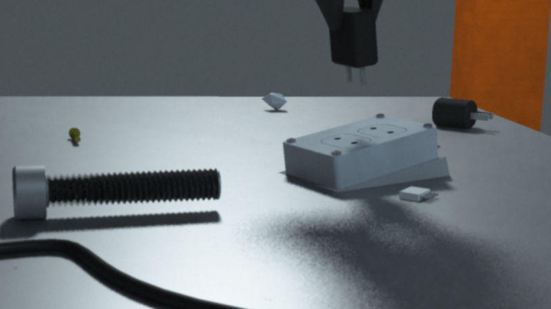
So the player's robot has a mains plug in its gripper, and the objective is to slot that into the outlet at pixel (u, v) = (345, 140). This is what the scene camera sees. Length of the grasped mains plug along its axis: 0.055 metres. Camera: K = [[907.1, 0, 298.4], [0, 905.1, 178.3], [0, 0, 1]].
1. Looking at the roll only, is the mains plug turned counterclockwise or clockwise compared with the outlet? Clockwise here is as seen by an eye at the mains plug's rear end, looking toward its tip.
Clockwise
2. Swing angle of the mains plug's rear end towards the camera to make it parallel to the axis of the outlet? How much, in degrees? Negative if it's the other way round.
0
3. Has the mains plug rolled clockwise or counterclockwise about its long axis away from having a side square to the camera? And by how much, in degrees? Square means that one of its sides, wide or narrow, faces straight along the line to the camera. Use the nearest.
Counterclockwise, 32°
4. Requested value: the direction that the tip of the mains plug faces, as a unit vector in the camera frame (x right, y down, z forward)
[0.09, 0.95, 0.30]
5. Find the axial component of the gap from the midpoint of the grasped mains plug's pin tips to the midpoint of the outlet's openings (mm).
32.6 mm
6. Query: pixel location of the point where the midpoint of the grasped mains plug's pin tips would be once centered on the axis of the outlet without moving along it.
[342, 95]
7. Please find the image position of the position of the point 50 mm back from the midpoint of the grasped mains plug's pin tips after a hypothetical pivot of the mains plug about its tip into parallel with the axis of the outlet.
[351, 15]
